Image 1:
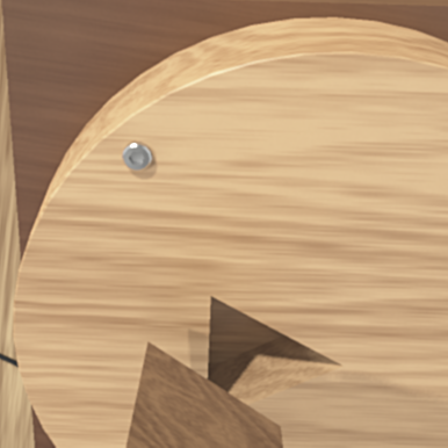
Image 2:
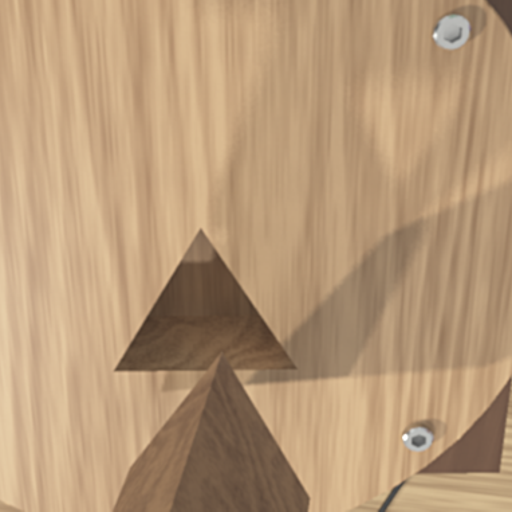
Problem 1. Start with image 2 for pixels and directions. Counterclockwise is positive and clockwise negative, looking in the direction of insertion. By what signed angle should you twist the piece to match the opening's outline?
+2°
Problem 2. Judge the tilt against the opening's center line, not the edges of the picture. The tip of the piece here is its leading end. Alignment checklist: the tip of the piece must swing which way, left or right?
left
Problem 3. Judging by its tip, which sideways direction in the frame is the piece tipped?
Right
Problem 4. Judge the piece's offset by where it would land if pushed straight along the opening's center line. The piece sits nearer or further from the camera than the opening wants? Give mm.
Further, 14.9 mm.
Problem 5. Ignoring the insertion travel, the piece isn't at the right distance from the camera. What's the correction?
Bring it closer to the camera.
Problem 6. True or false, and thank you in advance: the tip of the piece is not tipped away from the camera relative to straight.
True
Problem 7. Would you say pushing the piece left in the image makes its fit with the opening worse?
No
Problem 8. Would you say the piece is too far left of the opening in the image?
No
